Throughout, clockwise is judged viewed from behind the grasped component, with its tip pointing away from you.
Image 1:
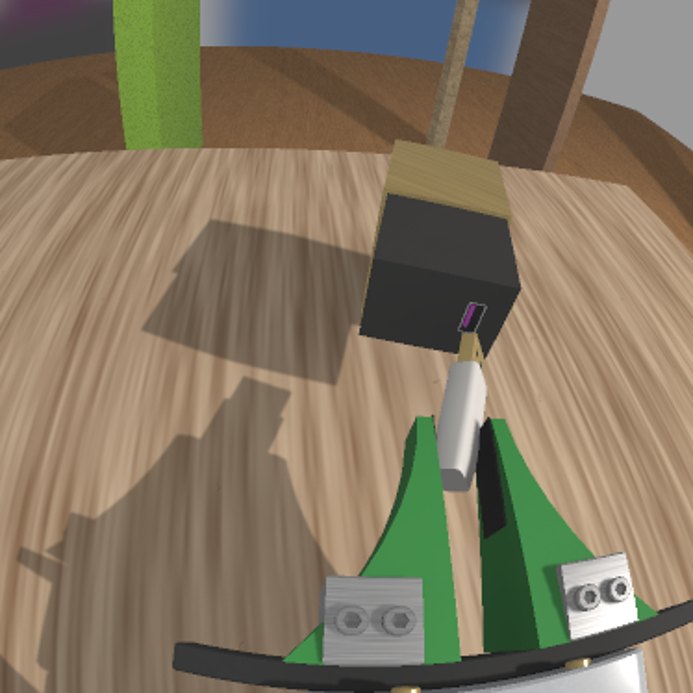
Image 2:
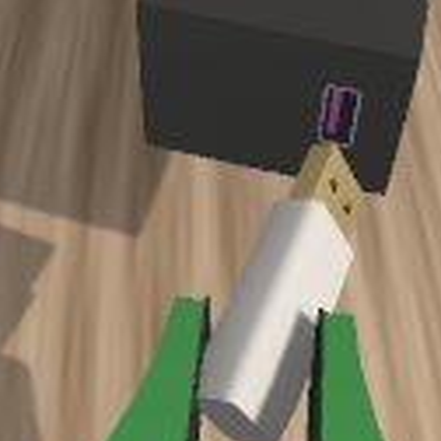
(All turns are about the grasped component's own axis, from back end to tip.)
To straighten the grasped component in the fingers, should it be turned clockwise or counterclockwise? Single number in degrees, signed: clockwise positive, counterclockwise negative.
31
